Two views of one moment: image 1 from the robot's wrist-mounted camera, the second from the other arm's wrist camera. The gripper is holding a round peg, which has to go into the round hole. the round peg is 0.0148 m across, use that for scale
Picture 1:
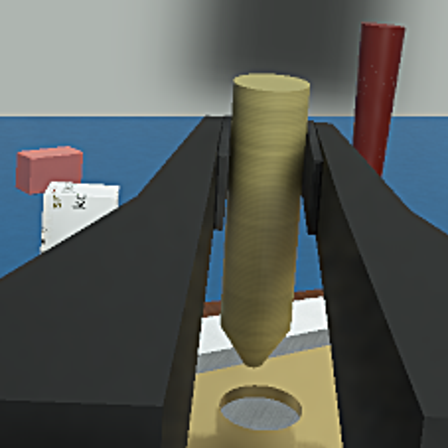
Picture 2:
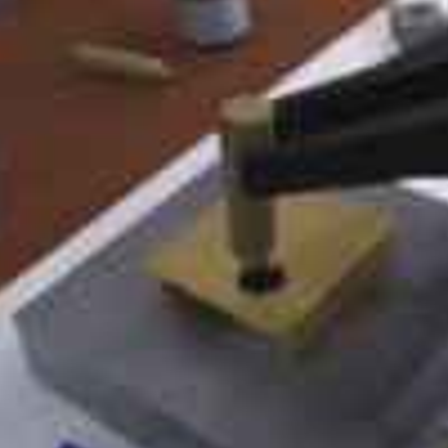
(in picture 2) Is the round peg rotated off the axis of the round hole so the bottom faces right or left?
left

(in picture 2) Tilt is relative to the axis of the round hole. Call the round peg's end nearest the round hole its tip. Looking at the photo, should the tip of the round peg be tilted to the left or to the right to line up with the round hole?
To the right.

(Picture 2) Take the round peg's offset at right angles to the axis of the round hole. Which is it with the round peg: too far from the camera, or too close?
Too close to the camera, 3.1 mm.

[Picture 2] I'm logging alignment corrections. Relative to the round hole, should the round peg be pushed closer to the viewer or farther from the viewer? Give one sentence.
It should be pushed farther from the viewer.
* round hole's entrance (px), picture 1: (261, 406)
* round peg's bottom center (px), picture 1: (253, 362)
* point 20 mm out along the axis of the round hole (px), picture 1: (270, 316)
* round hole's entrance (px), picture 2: (261, 277)
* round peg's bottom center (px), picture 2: (252, 266)
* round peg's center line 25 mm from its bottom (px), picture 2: (250, 205)
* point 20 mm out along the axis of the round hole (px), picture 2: (255, 231)
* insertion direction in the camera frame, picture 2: [0.09, 0.84, 0.54]
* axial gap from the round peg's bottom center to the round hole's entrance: 8.1 mm
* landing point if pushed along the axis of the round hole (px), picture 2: (254, 285)
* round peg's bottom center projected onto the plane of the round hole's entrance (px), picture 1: (249, 397)

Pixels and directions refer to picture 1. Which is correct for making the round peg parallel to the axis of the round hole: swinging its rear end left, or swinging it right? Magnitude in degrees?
1.6° right

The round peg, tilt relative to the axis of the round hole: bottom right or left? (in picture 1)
right
